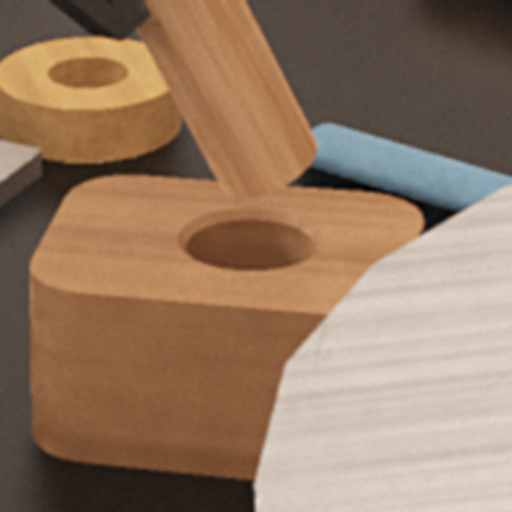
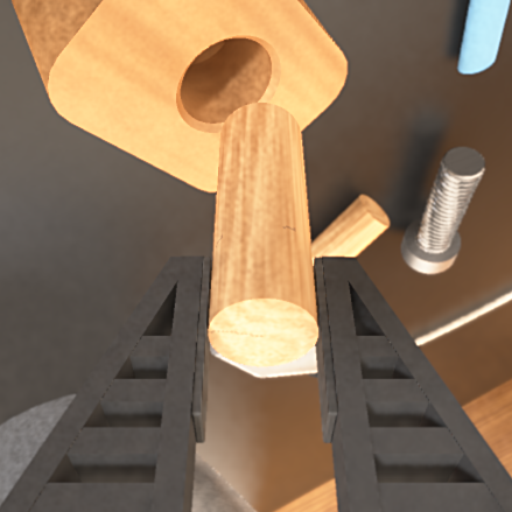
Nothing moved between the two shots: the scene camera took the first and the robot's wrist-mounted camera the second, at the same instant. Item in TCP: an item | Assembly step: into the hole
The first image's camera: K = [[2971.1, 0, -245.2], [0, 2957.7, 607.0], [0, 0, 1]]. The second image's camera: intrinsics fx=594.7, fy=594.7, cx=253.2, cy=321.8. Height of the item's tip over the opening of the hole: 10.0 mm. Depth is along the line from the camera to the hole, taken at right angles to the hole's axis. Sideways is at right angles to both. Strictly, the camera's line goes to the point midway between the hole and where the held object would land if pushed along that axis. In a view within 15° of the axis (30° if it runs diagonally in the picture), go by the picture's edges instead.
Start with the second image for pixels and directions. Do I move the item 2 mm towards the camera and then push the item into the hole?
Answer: Not yet. Tilt the item's rear end 17° right and 20° away from the camera, pivoting on its tip. Then make that move, and guide it straight in.

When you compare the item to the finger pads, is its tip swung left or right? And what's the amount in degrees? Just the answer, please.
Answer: 0°
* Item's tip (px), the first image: (269, 165)
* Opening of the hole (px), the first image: (250, 238)
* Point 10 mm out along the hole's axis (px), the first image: (252, 162)
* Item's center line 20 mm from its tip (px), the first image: (198, 29)
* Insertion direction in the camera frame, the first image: [0.06, 0.84, 0.54]
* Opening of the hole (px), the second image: (229, 87)
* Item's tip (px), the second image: (260, 139)
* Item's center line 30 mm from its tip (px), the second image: (262, 287)
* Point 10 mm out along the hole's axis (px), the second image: (255, 131)
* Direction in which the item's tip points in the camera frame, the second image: [0.00, -0.77, 0.63]
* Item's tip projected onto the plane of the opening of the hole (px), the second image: (235, 96)
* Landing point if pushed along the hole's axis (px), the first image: (266, 242)

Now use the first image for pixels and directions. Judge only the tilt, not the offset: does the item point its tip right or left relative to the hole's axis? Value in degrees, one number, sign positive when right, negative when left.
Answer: 25
